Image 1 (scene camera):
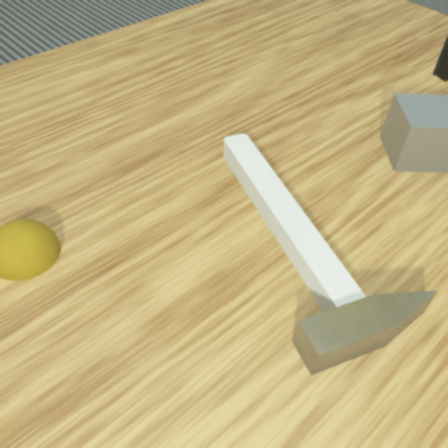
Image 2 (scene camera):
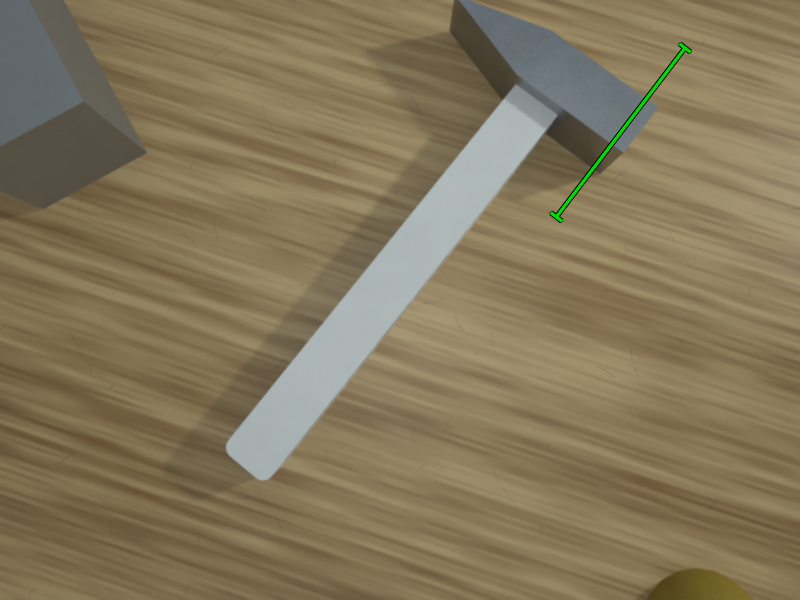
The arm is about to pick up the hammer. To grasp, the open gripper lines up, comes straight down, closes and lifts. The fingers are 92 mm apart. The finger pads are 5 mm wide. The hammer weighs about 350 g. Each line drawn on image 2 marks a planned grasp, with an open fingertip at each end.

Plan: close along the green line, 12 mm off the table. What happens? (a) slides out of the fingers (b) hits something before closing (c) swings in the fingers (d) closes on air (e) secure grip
e
